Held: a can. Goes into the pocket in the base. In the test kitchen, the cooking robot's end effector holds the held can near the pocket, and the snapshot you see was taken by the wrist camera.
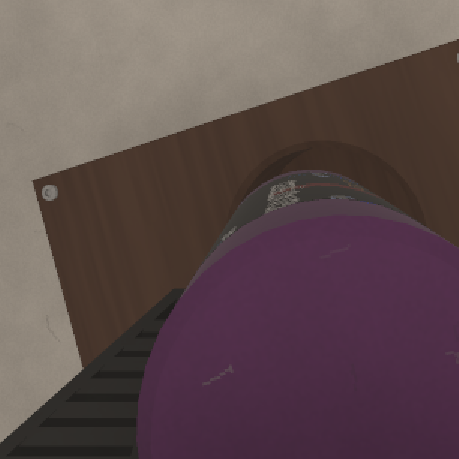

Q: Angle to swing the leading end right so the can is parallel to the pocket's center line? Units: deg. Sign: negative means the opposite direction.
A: 12
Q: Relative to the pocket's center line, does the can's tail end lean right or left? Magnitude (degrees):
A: Right, 12°
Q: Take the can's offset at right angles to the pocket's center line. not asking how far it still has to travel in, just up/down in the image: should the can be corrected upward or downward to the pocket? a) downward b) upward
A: b
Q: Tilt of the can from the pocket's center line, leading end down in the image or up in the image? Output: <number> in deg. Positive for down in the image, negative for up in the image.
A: 1
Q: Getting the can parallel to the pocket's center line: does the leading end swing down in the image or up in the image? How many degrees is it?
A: Up, 1°
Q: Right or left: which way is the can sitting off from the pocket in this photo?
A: left
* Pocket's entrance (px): (323, 242)
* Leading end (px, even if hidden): (310, 256)
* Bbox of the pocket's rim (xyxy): [232, 147, 421, 338]
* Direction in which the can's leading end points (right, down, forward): [0.00, 0.04, 1.00]
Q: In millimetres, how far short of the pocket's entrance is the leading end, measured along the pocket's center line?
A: Unclear from nearly end-on: probably 0 to 16 mm. A look from the side would settle it.
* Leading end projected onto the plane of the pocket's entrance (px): (317, 248)
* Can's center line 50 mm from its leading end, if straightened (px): (266, 315)
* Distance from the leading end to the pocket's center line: 2.4 mm
